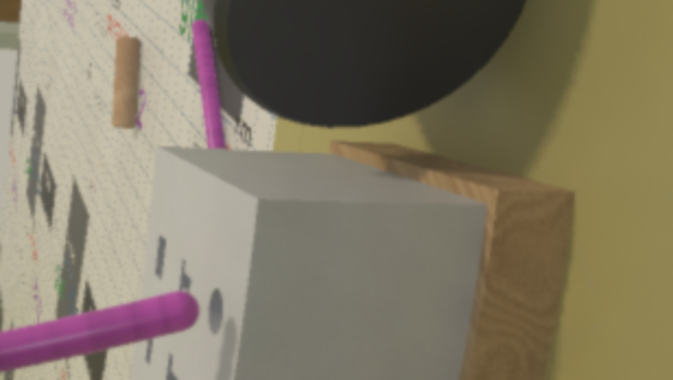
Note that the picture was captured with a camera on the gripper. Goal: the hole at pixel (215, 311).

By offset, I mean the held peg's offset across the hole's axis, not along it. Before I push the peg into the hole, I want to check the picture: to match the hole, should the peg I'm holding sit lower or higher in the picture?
lower

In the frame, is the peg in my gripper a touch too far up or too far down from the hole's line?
up

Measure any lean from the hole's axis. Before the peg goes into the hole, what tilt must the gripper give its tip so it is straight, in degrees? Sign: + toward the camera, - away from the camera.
-12°

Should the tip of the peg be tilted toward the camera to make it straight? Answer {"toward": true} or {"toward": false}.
{"toward": false}

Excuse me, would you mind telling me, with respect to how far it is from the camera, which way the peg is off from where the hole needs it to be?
Too near the camera

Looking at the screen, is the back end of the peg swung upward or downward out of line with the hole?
downward
